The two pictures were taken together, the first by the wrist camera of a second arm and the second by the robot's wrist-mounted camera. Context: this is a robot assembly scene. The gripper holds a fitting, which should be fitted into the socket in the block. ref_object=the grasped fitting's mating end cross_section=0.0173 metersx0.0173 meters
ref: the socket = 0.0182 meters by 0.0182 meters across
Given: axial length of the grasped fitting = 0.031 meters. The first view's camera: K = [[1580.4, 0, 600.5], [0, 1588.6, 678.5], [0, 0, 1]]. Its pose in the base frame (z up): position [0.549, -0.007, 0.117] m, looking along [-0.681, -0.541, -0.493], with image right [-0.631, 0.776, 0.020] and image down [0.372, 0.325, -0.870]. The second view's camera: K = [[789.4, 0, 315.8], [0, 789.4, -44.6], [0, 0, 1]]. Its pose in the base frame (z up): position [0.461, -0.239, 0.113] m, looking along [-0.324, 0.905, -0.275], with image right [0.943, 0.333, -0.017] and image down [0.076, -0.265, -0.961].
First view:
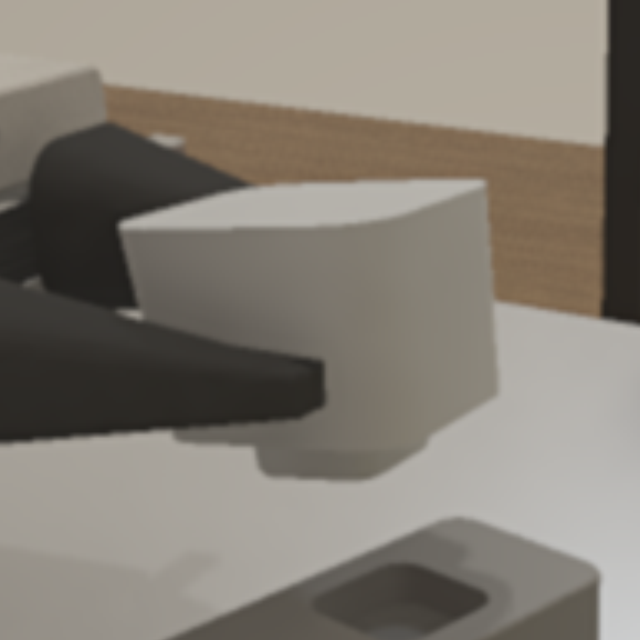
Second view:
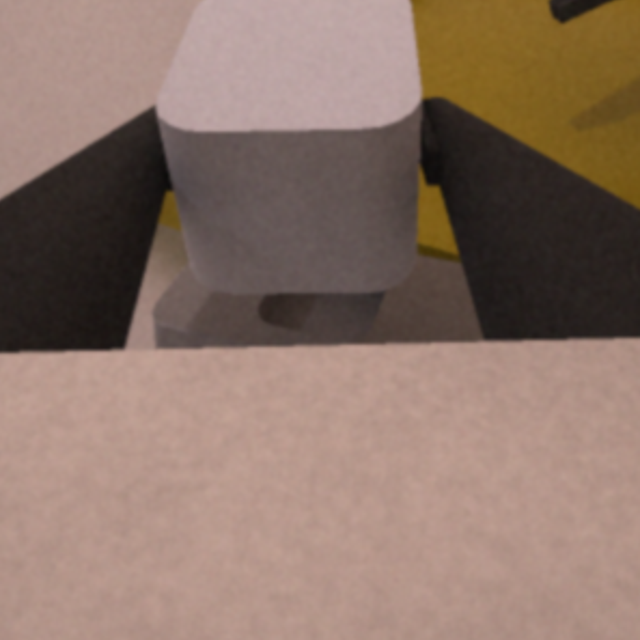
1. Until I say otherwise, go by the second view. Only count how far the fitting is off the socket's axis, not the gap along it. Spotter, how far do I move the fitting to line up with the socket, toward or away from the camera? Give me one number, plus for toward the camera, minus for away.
-7.6 mm

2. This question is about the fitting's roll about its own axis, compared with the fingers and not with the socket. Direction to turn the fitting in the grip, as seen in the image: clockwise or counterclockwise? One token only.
counterclockwise

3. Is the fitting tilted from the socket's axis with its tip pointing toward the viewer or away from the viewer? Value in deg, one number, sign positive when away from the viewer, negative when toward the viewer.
7

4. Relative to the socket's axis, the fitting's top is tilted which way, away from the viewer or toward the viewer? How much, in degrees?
7° toward

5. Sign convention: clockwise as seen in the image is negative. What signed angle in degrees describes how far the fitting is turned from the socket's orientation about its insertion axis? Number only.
16

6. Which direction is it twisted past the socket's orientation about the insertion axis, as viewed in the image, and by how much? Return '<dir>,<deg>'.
counterclockwise,16

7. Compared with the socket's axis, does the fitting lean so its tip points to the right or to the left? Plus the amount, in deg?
3° right
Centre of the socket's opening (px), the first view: (400, 600)
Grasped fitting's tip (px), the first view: (346, 459)
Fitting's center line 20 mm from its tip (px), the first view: (320, 295)
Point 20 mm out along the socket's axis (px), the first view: (393, 451)
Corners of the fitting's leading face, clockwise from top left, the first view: (252, 476), (325, 437), (435, 442), (368, 483)
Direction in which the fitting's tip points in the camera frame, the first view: [0.08, 0.91, 0.42]
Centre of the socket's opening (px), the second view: (325, 293)
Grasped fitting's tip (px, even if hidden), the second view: (310, 230)
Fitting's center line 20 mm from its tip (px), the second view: (301, 114)
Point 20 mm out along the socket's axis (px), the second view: (323, 183)
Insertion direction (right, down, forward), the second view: [0.02, 0.96, 0.27]
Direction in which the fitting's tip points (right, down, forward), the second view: [0.06, 0.92, 0.39]
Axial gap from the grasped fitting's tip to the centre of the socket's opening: 17.2 mm
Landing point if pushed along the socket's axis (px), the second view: (312, 328)
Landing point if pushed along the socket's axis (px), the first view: (353, 584)
